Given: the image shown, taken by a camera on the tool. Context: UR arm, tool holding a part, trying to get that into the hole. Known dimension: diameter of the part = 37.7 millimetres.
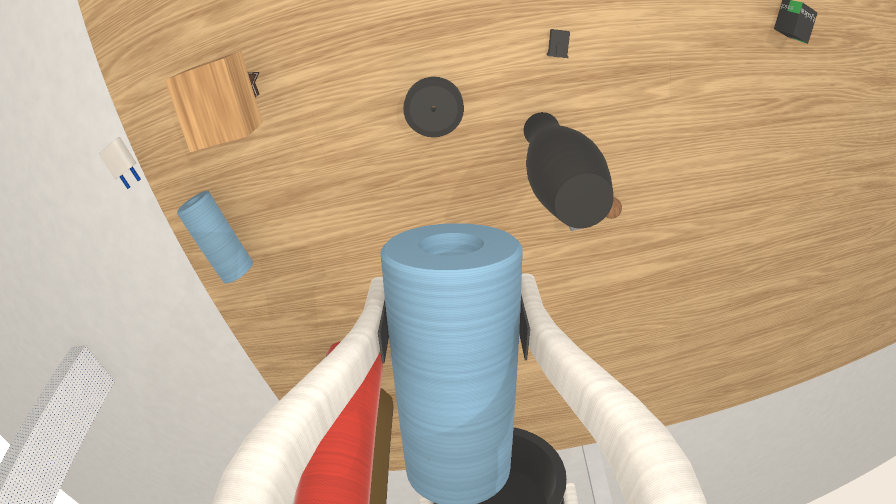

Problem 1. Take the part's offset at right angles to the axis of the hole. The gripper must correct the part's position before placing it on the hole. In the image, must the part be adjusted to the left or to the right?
To the right

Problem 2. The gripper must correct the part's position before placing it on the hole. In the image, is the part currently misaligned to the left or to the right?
To the left

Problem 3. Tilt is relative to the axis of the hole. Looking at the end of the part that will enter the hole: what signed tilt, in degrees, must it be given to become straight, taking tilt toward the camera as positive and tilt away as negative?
-7°

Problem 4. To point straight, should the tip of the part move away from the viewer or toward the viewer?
away
